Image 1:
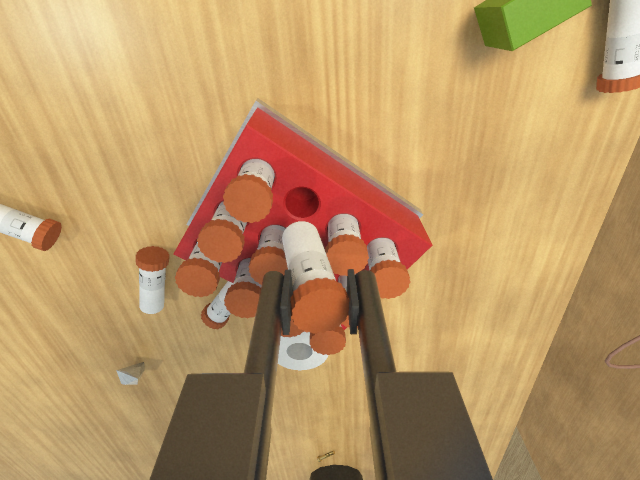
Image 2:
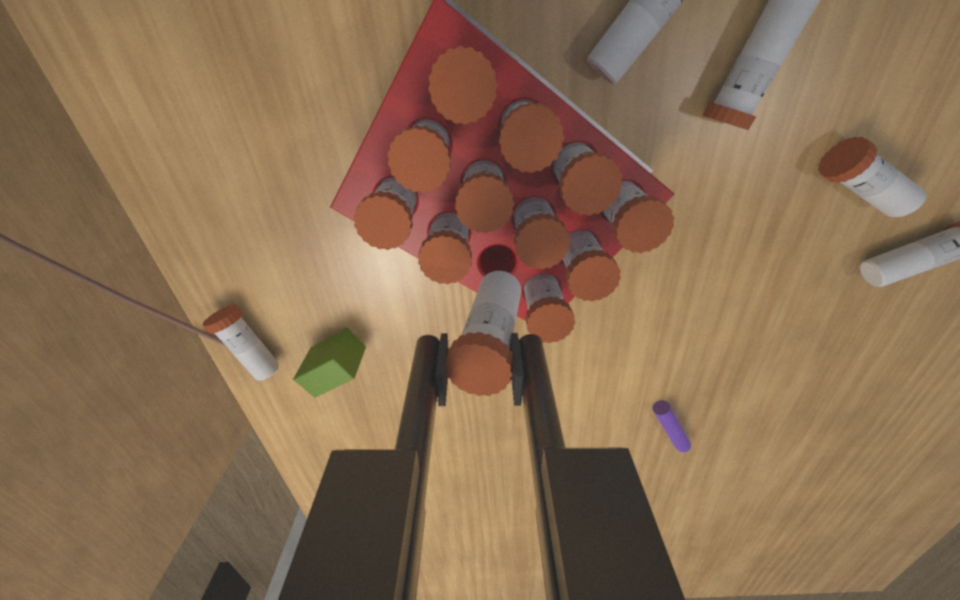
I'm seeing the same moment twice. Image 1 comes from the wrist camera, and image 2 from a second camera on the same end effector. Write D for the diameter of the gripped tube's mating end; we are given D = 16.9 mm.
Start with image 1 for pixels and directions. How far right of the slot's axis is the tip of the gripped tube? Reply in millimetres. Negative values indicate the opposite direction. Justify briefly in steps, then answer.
Tip at [300, 236], slot at [302, 204]
Gap along the axis ≈ 27.3 mm
Pushed straight in, it lands at [302, 208]
Its miss has a component of 0.6 px right
Scale that way ≈ 1.9 px/mm
Offset = 0.6 / 1.9 = 0.3 mm
So: 0.3

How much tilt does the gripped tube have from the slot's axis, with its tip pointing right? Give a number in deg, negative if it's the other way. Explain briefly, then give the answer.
Tip at [300, 236]
30 mm back along its center line: [311, 276]
If it were straight, that would be at [296, 277]
The difference has a component of 14.6 px right
At about 2.55 px/mm, that's 14.6 / 2.55 = 5.7 mm
Its rear end leans asin(5.7 / 30) = 11° that way, so its tip points left
So: -11
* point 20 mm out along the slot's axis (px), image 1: [300, 223]
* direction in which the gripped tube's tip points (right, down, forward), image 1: [-0.20, -0.54, 0.82]
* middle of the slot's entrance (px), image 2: [497, 262]
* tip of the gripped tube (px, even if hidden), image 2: [500, 288]
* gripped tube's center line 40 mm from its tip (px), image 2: [483, 350]
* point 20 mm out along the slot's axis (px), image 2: [499, 284]
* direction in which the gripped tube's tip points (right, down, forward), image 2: [0.19, -0.53, 0.83]
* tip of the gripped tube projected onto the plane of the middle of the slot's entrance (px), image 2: [497, 257]

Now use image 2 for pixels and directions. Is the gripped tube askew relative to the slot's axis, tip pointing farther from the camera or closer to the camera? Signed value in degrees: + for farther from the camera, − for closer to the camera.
1

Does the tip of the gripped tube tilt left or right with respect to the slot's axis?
right

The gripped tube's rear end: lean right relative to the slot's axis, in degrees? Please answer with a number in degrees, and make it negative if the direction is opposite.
-11
